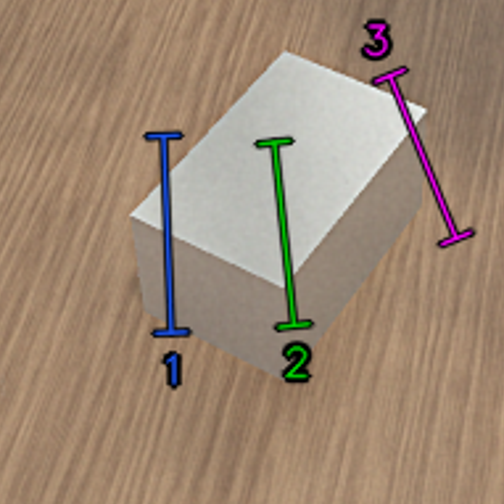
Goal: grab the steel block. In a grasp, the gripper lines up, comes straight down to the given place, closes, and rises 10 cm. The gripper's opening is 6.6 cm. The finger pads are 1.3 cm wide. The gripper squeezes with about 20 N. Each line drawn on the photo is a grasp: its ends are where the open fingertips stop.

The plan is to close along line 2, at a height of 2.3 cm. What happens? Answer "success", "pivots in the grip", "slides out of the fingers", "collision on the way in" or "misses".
collision on the way in
